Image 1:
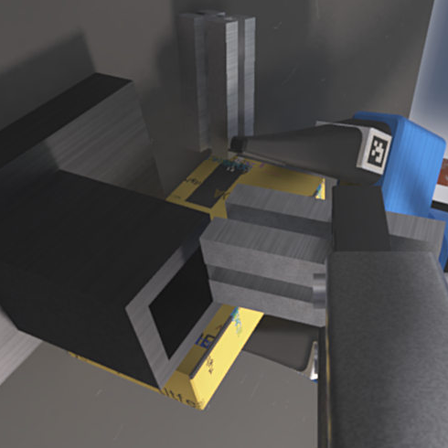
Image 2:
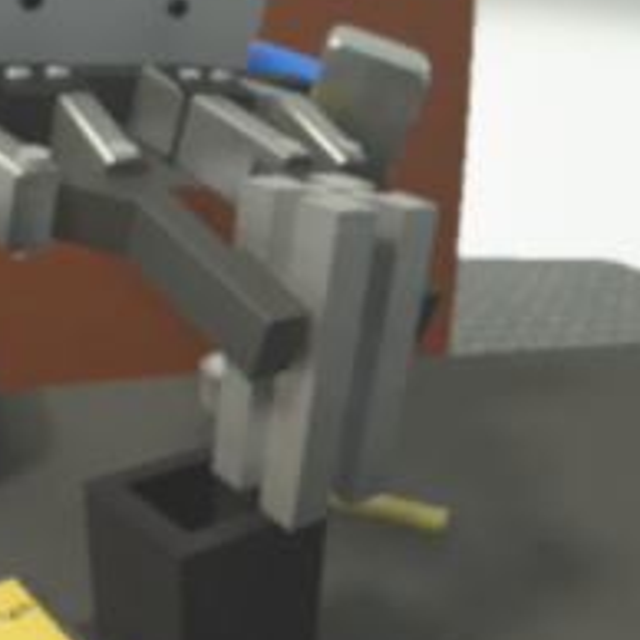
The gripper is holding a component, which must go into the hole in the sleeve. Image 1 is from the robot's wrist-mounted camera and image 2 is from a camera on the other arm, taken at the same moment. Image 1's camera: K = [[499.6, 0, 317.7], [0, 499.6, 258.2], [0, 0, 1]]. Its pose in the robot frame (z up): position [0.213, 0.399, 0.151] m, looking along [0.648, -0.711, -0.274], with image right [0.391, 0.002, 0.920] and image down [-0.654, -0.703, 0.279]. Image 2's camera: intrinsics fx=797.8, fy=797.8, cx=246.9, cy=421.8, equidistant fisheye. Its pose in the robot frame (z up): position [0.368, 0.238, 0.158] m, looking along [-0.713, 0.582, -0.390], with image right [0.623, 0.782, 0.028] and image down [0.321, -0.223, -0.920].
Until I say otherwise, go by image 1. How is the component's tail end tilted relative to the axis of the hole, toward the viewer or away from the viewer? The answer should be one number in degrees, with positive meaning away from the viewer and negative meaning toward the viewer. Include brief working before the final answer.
Leading end at (225, 242)
20 mm back along its center line: (306, 259)
If it were straight, that would be at (303, 266)
The difference has a component of 1.7 px away from the viewer
At about 1.36 px/mm, that's 1.7 / 1.36 = 1.2 mm
Its tail end leans asin(1.2 / 20) = 3° that way, so its leading end points toward the viewer
So: 3
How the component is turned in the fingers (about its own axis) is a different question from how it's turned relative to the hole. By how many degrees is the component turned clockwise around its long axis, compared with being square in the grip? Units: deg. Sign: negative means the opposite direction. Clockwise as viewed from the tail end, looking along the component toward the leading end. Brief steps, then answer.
Across its leading end, its midline runs from (206, 271) to (242, 216)
Square in the fingers, that would run from (206, 271) to (242, 216)
So it's rolled about 0°
So: 0
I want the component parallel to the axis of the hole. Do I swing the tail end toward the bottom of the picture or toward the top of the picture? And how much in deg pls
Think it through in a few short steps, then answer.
Leading end at (225, 242)
20 mm back along its center line: (306, 259)
If it were straight, that would be at (303, 266)
The difference has a component of 8.1 px toward the top of the picture
At about 4.43 px/mm, that's 8.1 / 4.43 = 1.8 mm
Its tail end leans asin(1.8 / 20) = 5° that way, so its leading end points toward the bottom of the picture
So: down, 5°
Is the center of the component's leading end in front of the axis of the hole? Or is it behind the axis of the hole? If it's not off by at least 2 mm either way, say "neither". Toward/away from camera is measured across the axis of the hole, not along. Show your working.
Image 1: leading end at (225, 242), hole at (185, 302)
Image 2: leading end at (297, 482), hole at (203, 491)
Let g be the gap along the axis, d the offset away from image 1's camera, and s the offset downward in image 1
s ≈ -16.3 mm
In image 1 it looks 3.5 mm out along the axis: 0.88 g + 0.47 d + 0.04 s = 3.5
In image 2 it looks 1.5 mm out along the axis: 0.88 g - 0.45 d + 0.14 s = 1.5
Solving: g = 4.5 mm, d = 0.4 mm
So: neither
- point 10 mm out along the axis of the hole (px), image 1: (222, 315)
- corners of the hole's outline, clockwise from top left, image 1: (201, 243), (214, 299), (168, 361), (147, 306)
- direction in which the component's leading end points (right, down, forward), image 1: [-0.96, -0.20, 0.20]
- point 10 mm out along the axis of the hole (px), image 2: (203, 438)
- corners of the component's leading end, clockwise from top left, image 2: (212, 469), (302, 442), (381, 495), (290, 531)
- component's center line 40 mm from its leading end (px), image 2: (332, 246)
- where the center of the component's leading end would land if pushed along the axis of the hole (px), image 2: (295, 506)
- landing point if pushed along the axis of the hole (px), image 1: (209, 237)
